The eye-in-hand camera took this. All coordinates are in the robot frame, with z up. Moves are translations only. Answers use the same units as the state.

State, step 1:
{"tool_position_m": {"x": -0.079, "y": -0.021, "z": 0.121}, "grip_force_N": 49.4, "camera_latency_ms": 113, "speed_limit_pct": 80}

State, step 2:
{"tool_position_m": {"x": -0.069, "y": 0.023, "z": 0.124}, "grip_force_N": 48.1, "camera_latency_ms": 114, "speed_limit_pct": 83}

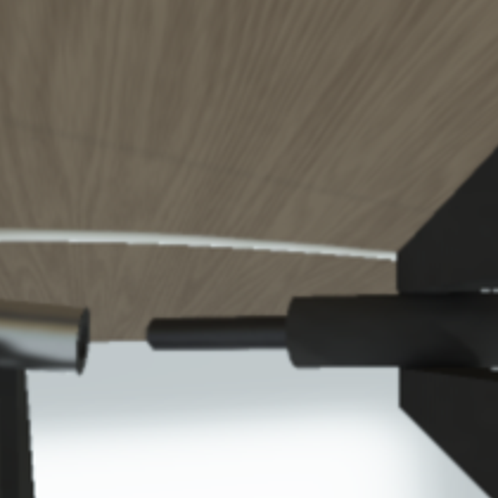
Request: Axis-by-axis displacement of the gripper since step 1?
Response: {"x": 0.010, "y": 0.044, "z": 0.003}
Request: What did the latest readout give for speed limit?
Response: 83%
